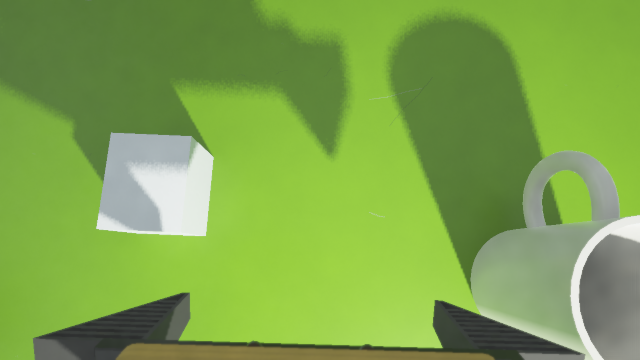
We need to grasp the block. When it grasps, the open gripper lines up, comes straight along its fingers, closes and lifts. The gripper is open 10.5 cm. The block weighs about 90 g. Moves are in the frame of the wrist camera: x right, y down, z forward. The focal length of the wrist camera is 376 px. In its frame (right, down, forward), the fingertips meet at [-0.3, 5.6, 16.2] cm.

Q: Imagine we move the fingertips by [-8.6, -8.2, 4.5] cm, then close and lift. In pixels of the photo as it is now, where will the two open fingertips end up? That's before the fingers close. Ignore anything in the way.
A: [61, 128] and [253, 135]

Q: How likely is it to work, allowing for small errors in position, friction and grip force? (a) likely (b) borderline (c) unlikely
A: a
